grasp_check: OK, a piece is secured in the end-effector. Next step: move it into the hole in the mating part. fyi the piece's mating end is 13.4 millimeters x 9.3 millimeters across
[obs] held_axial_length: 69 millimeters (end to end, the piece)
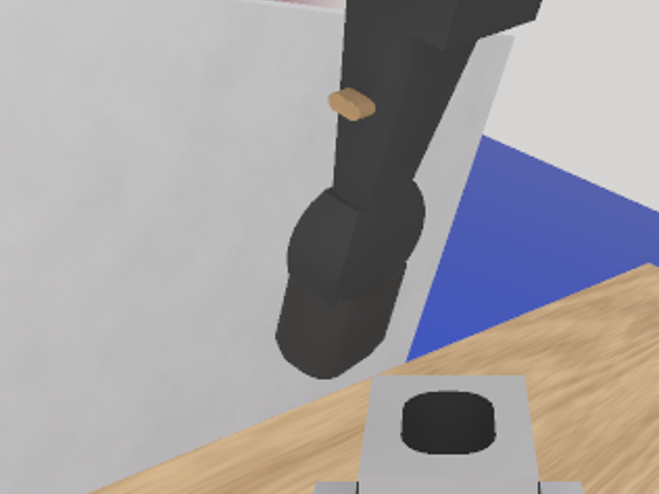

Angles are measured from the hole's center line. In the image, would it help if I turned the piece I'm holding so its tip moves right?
Yes

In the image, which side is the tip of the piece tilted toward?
Left

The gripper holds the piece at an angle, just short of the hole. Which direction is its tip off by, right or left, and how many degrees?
Left, 14.7 degrees

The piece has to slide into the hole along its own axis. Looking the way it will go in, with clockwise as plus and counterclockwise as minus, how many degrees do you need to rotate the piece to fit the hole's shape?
-32.4°

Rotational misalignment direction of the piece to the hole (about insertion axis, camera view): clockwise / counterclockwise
clockwise

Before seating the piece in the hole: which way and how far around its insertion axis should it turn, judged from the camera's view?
counterclockwise 32.4°

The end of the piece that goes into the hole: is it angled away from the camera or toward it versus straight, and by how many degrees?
Away from the camera, 14.0°

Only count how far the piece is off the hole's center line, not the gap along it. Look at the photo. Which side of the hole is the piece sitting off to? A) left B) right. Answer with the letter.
A
